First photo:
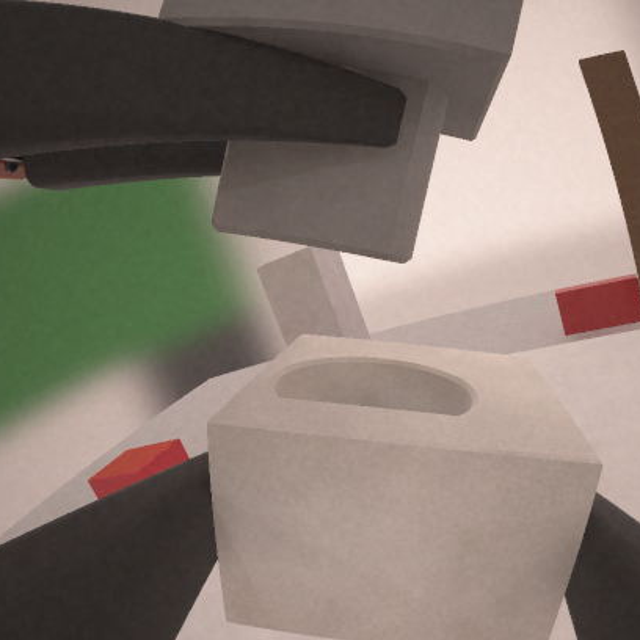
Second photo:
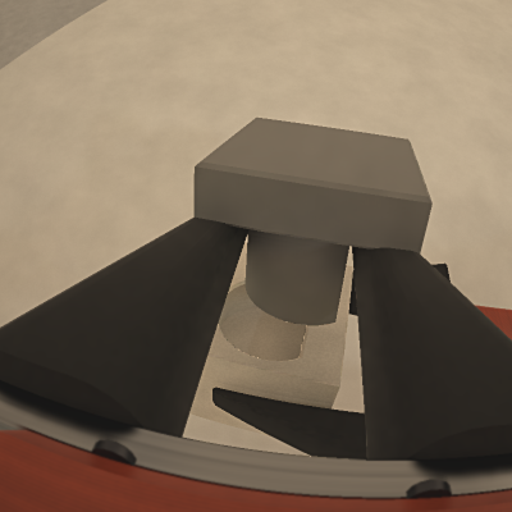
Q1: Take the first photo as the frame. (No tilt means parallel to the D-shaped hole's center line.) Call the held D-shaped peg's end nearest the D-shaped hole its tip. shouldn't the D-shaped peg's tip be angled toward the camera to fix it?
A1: no
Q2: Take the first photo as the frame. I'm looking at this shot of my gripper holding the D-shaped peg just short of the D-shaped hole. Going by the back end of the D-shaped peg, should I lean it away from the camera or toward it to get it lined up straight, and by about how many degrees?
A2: Toward the camera, 3°
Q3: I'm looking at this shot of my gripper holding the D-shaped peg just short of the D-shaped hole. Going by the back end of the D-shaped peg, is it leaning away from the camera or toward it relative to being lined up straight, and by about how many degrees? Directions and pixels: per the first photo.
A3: Away from the camera, 3°
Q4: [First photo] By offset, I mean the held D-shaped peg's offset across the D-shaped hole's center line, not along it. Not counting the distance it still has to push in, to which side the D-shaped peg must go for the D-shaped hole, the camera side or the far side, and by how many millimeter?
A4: To the far side, 8 mm.
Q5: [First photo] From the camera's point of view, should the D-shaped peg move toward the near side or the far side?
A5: Toward the far side.
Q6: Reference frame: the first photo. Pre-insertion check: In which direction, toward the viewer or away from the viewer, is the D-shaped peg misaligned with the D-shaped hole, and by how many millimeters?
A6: Toward the viewer, 8 mm
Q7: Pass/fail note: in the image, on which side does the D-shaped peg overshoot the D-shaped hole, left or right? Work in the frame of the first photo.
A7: Left
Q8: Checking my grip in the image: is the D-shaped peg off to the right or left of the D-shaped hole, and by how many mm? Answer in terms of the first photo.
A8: Left, 14 mm
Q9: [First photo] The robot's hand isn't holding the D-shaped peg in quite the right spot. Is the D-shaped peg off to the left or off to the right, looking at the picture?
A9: It's off to the left.
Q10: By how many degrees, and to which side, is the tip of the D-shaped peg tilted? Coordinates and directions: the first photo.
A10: 7° to the left
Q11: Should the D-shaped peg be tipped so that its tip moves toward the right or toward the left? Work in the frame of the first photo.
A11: Its tip should move toward the right.
